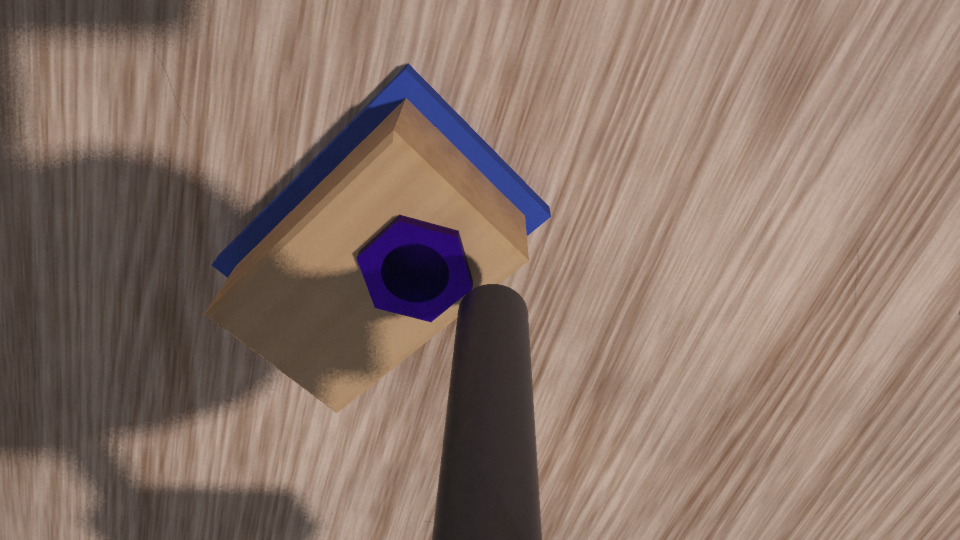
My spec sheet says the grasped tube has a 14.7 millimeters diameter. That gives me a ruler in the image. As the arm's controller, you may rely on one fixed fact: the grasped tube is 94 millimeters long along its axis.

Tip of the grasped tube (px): (492, 314)
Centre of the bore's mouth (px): (415, 273)
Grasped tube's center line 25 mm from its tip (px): (491, 386)
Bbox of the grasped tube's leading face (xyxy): [458, 283, 527, 344]
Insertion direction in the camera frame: [0.02, -0.49, 0.87]
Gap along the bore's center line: 0.0173 m
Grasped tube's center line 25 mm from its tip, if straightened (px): (492, 392)
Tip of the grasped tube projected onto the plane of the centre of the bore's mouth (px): (493, 273)
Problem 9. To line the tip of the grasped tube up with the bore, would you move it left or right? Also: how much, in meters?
0.0180 m left
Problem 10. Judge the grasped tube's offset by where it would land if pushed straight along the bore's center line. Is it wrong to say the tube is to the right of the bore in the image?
No
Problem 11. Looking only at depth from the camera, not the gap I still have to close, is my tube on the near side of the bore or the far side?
It's on the near side.
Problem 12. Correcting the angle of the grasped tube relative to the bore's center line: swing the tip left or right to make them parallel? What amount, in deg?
1° left
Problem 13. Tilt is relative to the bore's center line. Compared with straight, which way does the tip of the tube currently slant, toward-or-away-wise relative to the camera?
Away from the camera
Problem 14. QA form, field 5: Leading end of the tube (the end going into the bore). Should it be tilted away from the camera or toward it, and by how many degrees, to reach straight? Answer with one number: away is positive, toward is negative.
-3°
